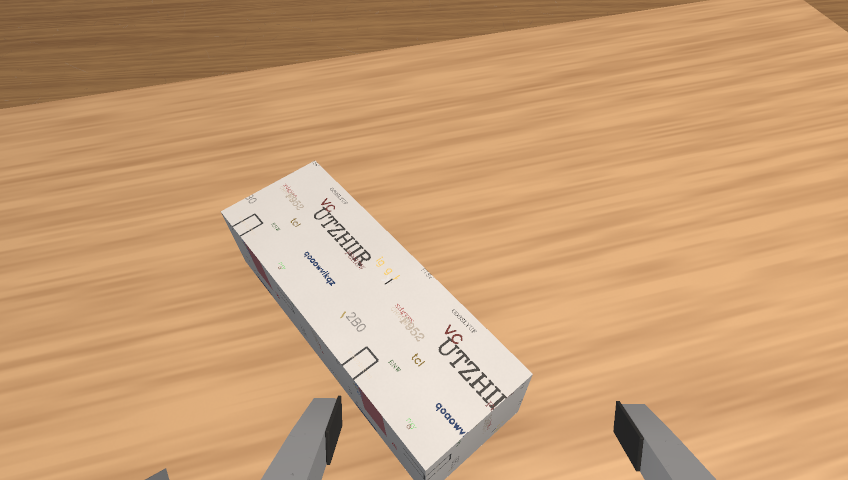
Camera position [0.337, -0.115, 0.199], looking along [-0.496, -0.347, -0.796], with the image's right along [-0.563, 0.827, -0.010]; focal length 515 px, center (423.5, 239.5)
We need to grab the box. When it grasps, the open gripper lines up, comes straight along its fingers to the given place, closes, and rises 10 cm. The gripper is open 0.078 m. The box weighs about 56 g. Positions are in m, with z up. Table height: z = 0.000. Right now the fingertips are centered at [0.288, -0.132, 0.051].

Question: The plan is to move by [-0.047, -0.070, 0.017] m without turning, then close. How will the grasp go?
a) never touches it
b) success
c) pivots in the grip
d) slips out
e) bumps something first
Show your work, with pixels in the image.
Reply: Open fingertips: [270, 175] and [490, 177]
Their height above the table: 0.067 m
Way in: clear.
Between the pads: nothing. They close 0.035 m to the side of it.
Answer: a

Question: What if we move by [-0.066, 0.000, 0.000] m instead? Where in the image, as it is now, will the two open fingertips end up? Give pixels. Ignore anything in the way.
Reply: [461, 256] and [685, 259]

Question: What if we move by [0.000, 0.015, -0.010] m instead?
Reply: [386, 450] and [653, 455]

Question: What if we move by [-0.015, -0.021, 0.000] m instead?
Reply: [320, 335] and [567, 339]

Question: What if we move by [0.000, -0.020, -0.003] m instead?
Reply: [293, 377] and [550, 382]

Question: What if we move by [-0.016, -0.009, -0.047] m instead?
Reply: [368, 404] and [573, 408]
